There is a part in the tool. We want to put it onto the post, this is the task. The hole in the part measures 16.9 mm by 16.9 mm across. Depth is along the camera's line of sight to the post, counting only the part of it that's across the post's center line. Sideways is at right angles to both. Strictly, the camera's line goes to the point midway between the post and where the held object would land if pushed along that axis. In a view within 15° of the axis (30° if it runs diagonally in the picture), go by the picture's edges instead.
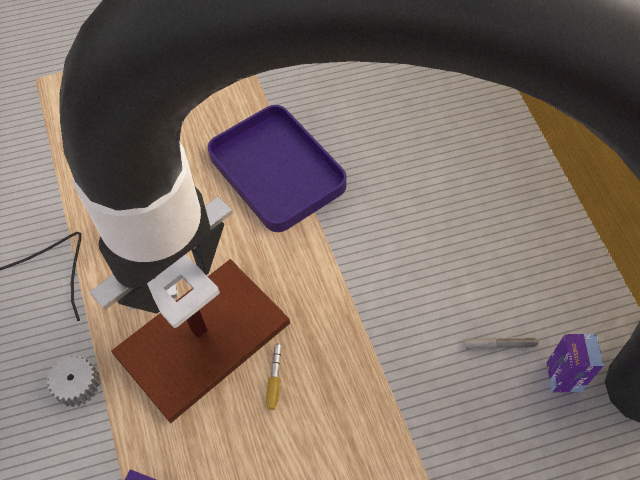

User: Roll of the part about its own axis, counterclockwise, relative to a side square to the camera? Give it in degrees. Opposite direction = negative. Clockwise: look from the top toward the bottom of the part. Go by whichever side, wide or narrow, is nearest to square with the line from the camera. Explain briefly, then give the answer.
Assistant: Across its bottom, its midline runs from (157, 309) to (202, 274)
Square to the camera, that would run from (153, 303) to (207, 280)
So it's rolled about 17° counterclockwise
Final answer: +17
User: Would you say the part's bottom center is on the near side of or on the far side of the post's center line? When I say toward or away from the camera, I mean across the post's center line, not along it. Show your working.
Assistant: Bottom at (180, 291), post at (186, 299)
Gap along the axis ≈ 5.0 mm
Pushed straight on, it lands at (181, 294)
Its miss has a component of 6.6 px to the far side
Scale that way ≈ 1.14 px/mm
Offset = 6.6 / 1.14 = 5.8 mm
Final answer: far side
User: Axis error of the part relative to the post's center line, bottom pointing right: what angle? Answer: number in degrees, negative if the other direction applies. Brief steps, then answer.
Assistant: Bottom at (180, 291)
10 mm back along its center line: (177, 286)
If it were straight, that would be at (177, 286)
The difference has a component of 0.0 px right
At about 1.35 px/mm, that's 0.0 / 1.35 = 0.0 mm
Its top leans asin(0.0 / 10) = 0° that way
Final answer: 0
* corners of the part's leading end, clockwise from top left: (140, 291), (185, 256), (220, 292), (174, 329)
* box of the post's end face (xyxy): [180, 294, 193, 305]
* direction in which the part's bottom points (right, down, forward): [0.02, 0.51, 0.86]
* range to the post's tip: 57.6 cm
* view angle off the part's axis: 29 deg
